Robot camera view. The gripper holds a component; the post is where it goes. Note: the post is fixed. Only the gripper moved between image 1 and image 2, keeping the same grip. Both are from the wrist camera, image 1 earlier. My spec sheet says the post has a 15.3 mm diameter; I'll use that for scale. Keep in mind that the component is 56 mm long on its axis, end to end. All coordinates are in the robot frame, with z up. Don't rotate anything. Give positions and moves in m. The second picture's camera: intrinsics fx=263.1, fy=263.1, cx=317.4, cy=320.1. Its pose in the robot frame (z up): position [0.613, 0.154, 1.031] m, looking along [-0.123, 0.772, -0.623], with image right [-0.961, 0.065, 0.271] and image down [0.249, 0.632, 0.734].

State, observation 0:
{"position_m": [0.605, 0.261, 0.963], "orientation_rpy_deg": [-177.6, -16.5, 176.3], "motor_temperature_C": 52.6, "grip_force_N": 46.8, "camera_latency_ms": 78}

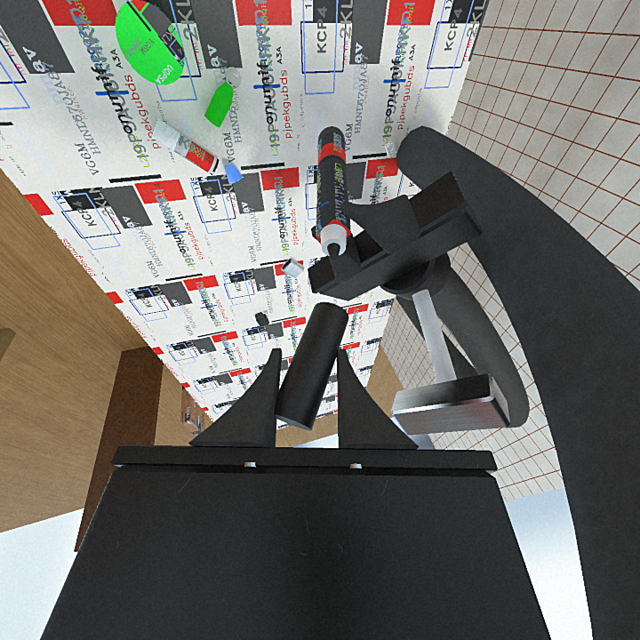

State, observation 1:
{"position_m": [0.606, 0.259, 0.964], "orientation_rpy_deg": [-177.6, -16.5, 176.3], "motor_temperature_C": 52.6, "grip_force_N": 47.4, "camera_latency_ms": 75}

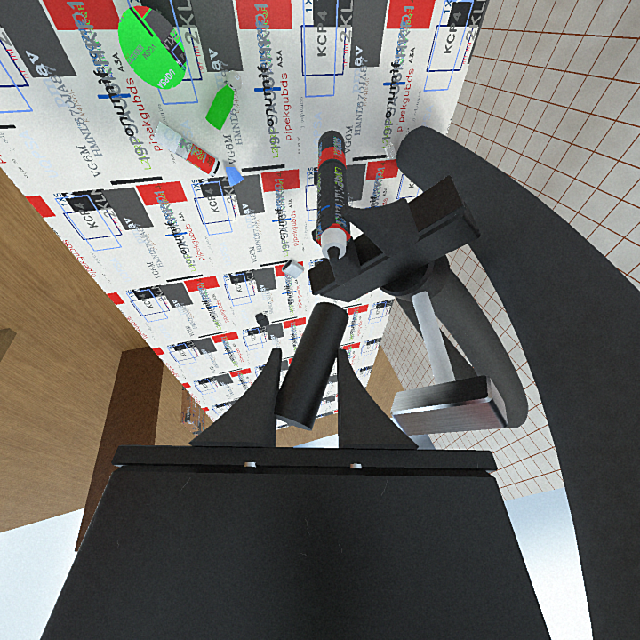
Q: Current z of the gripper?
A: 0.964

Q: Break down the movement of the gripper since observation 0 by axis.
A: [0.001, -0.002, 0.001]

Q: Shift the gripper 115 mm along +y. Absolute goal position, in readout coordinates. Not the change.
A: [0.606, 0.374, 0.964]

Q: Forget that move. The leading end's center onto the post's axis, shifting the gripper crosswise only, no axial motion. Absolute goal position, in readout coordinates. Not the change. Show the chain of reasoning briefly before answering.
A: Now at [0.606, 0.259, 0.964]
Move by [-0.002, -0.003, 0.001]
x: 0.606 - 0.002 = 0.604
y: 0.259 - 0.003 = 0.256
z: 0.964 + 0.001 = 0.965
Answer: [0.604, 0.256, 0.965]
